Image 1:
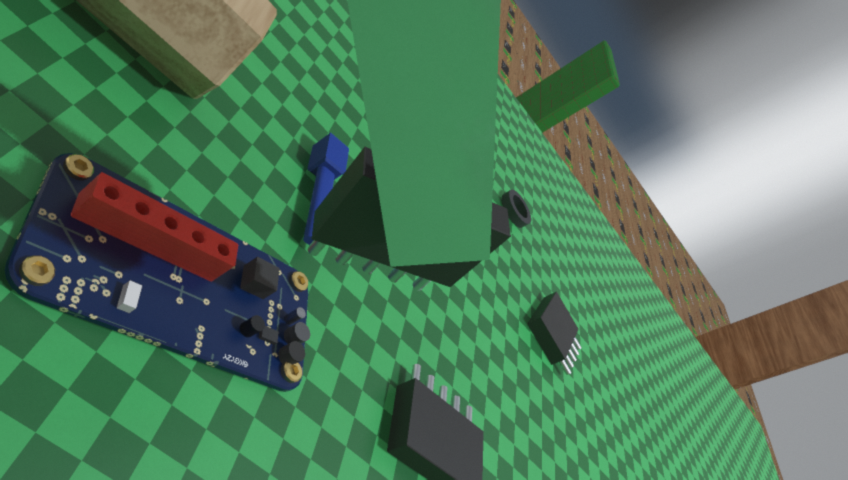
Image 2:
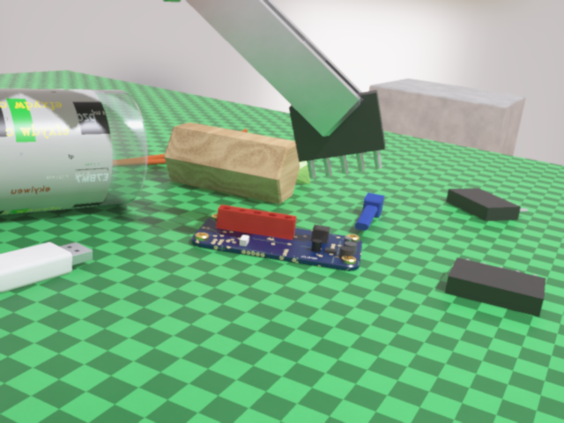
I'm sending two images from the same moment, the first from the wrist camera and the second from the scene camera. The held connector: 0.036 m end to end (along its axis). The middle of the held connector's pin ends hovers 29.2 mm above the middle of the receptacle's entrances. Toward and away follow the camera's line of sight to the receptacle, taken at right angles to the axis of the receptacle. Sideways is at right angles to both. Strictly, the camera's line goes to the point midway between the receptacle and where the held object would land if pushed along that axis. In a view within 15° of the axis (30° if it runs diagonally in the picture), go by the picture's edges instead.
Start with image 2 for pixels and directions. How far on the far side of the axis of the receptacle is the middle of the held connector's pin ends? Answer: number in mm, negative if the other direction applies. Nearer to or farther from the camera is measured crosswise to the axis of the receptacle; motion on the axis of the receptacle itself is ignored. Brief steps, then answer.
Image 2: leading end at (345, 172), receptacle at (257, 212)
Image 1: leading end at (367, 269), receptacle at (172, 222)
Let g be the gap along the axis, d the offset away from image 2's camera, and s the offset to the right in image 2
s ≈ 41.0 mm
In image 2 it looks 23.2 mm out along the axis: 0.95 g + 0.31 d - 0.02 s = 23.2
In image 1 it looks 41.0 mm across the axis (down is positive): -0.55 d + 0.83 s = 41.0
Solving: g = 29.4 mm, d = -12.7 mm
So: -12.7
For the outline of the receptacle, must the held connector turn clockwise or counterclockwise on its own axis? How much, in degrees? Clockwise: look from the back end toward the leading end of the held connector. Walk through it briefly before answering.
Across its leading end, its midline runs from (309, 177) to (381, 167)
Matched to the receptacle, that would run from (309, 178) to (381, 167)
So it's rolled about 1° clockwise
So: 1° counterclockwise
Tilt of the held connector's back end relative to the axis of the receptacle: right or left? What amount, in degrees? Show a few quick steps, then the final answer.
Leading end at (345, 172)
20 mm back along its center line: (338, 132)
If it were straight, that would be at (351, 131)
The difference has a component of 12.5 px left
At about 2.13 px/mm, that's 12.5 / 2.13 = 5.9 mm
Its back end leans asin(5.9 / 20) = 17° that way, so its leading end points right
So: 17° left
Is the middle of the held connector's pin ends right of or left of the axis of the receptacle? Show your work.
Leading end at (345, 172), receptacle at (257, 212)
Gap along the axis ≈ 29.2 mm
Pushed straight in, it lands at (337, 230)
Its miss has a component of 81.6 px right
Scale that way ≈ 1.99 px/mm
Offset = 81.6 / 1.99 = 41.0 mm
So: Right
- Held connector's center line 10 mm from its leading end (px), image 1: (385, 250)
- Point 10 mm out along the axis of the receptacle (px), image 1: (195, 204)
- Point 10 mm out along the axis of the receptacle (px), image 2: (259, 193)
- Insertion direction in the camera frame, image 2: [-0.11, 0.95, 0.30]
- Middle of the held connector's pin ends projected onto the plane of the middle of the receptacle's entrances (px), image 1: (295, 310)
